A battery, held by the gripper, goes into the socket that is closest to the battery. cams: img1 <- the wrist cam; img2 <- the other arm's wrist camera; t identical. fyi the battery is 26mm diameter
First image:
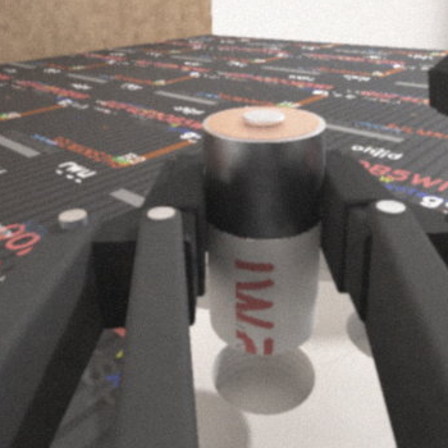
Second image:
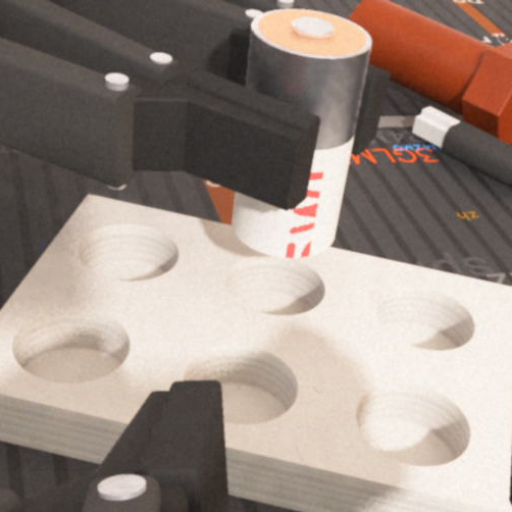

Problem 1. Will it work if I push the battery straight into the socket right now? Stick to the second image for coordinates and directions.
Yes. It's lined up and straight, so slide it straight in.
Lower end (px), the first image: (262, 317)
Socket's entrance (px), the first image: (262, 371)
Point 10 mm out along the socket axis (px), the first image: (262, 339)
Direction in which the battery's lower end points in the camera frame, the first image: [0.03, 0.94, 0.33]
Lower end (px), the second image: (283, 229)
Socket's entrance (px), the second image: (275, 284)
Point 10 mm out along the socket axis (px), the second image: (280, 252)
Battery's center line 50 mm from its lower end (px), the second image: (312, 31)
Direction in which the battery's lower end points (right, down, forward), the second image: [-0.13, 0.74, 0.66]
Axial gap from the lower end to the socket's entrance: 17.0 mm
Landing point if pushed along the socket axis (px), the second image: (275, 283)
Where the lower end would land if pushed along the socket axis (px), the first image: (262, 371)
